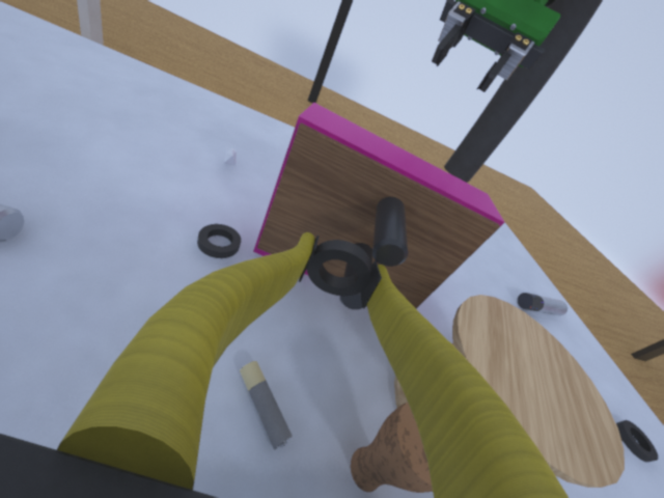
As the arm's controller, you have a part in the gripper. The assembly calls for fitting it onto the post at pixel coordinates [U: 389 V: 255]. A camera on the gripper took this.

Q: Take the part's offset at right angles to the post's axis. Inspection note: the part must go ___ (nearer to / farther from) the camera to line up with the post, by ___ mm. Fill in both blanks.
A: Nearer to, 2.1 mm
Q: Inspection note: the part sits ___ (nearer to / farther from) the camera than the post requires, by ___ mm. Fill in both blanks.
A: Farther from, 2.1 mm
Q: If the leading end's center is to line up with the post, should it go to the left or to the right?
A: right
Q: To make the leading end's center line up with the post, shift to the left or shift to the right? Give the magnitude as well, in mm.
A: 24.5 mm right
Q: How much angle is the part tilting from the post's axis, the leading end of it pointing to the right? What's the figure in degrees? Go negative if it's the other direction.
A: 1
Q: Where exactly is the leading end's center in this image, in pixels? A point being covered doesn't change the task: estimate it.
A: (340, 263)
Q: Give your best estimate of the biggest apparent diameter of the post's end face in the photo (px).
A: 28
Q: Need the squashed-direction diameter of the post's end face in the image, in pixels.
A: 22
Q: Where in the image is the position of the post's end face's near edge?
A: (391, 244)
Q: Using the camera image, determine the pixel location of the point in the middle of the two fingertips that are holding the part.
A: (340, 262)
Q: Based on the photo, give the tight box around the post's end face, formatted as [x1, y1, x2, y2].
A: [375, 244, 404, 266]
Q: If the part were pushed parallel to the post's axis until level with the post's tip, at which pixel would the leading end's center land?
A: (343, 253)
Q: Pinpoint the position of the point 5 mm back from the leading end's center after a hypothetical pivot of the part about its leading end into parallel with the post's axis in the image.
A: (339, 270)
